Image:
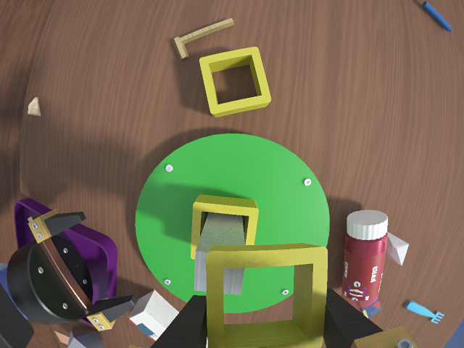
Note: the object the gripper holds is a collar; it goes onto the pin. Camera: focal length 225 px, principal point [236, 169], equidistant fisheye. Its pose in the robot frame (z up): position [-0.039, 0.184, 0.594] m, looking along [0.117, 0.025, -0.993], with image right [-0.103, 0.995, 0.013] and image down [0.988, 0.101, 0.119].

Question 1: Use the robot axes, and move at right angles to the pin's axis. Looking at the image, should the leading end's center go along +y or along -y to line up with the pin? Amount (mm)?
-y, 17 mm
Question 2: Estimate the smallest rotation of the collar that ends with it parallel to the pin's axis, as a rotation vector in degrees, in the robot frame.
[1, 21, 0]
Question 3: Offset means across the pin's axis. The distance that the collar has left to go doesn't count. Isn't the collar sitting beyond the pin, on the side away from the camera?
Yes
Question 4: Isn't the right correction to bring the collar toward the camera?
Yes
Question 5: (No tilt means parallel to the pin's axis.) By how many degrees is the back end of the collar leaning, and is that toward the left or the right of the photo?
4°, toward the right.
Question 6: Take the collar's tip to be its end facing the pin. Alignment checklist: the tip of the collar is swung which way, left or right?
left
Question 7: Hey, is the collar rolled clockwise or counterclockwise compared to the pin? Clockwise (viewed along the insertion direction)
counterclockwise
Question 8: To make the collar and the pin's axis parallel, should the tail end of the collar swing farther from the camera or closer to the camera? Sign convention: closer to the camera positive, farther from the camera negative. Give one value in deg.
-21
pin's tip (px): [218, 274]
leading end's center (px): [259, 291]
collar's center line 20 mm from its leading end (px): [268, 308]
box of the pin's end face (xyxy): [194, 250, 246, 294]
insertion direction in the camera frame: [-0.01, -0.12, 0.99]
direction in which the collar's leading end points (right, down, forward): [-0.07, 0.24, 0.97]
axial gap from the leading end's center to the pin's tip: 11 mm
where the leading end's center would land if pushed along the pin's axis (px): [256, 277]
